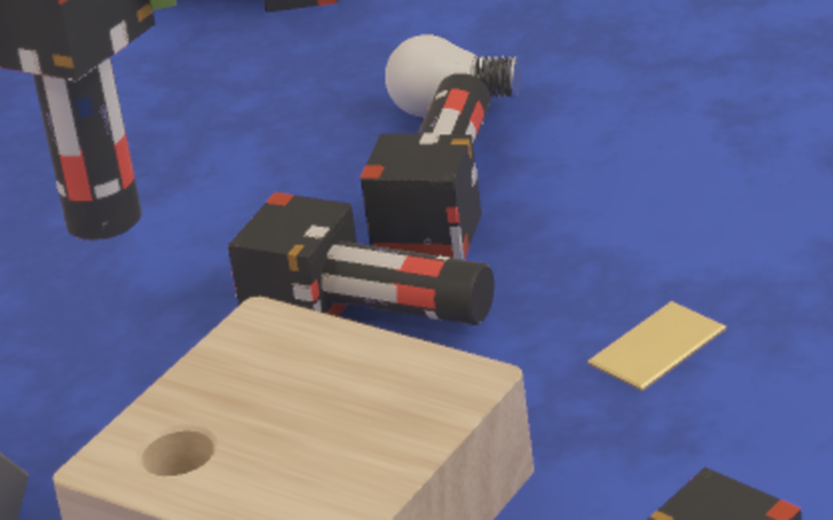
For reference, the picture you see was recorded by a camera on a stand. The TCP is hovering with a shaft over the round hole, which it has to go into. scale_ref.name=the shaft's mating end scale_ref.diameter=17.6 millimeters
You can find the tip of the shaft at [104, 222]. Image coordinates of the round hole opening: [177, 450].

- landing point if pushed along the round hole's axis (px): [157, 479]
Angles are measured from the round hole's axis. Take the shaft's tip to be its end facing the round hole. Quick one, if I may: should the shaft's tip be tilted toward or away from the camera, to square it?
Away
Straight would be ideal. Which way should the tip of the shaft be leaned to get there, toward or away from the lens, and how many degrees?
Away from the lens, 3°
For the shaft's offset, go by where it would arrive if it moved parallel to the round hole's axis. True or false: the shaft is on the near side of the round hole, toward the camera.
True
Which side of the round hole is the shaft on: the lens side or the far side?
the lens side
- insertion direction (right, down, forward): [0.08, 0.89, 0.44]
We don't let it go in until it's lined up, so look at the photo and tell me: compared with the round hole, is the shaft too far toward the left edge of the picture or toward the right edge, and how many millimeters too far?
Toward the left edge, 6 mm
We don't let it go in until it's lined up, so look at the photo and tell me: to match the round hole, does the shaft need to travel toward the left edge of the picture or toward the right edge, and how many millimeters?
Toward the right edge, 6 mm
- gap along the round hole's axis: 75 mm
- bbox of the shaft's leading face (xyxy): [70, 205, 139, 240]
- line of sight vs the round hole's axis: 54°
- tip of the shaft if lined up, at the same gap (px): [126, 195]
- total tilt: 3°
